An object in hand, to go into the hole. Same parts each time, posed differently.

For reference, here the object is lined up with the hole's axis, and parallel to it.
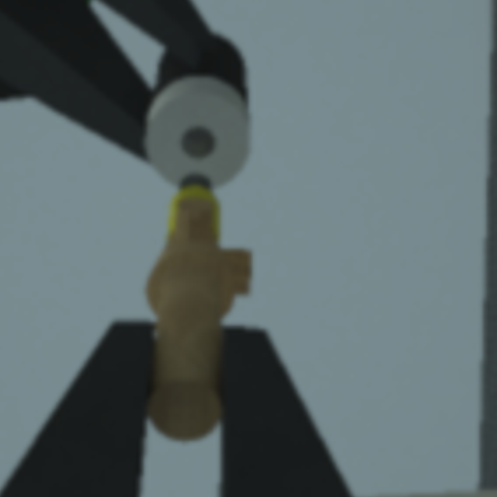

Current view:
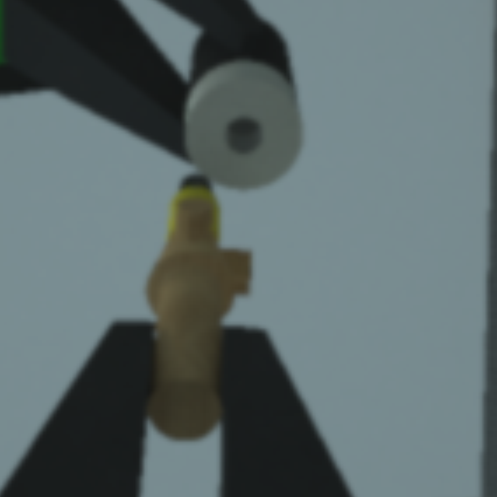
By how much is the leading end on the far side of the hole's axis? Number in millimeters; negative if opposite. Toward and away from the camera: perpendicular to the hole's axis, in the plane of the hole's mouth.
8.4
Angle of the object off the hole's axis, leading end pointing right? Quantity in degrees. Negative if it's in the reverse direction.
0
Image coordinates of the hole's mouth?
(243, 135)
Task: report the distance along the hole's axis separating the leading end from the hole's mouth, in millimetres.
0.4 mm
